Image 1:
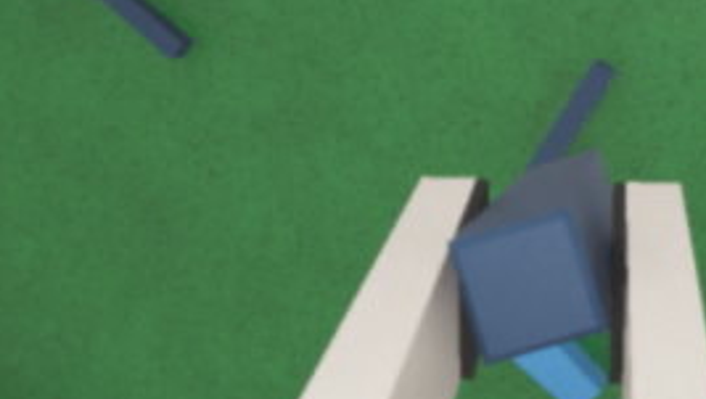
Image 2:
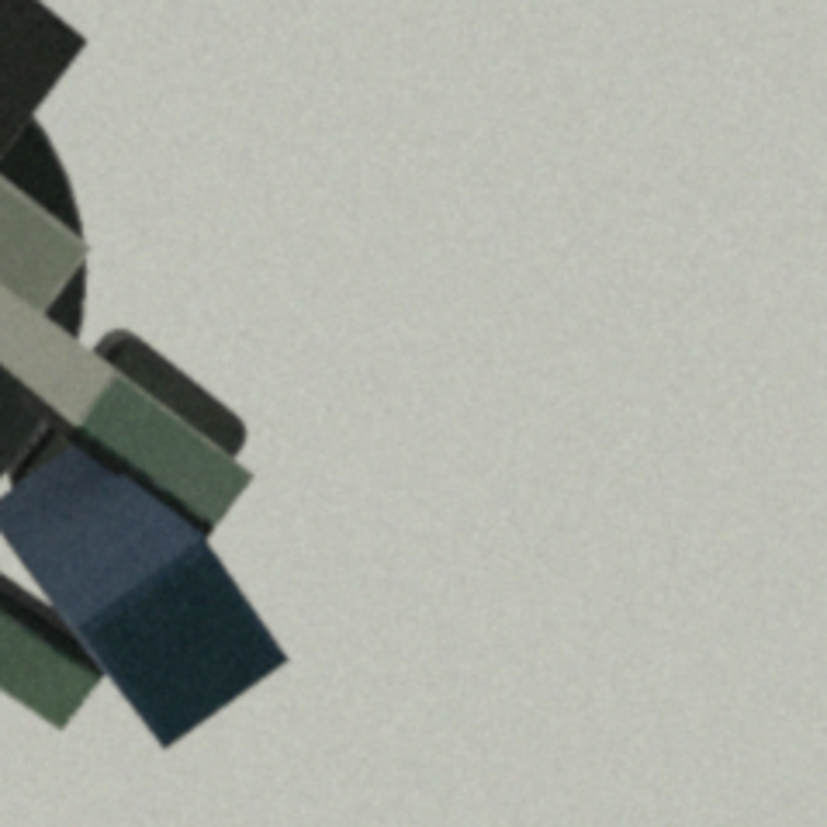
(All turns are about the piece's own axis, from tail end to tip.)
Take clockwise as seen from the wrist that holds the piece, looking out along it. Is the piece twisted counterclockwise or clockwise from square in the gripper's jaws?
counterclockwise
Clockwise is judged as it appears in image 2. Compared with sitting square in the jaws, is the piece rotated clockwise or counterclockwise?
clockwise
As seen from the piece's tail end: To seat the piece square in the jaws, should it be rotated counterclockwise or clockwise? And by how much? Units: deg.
18° clockwise
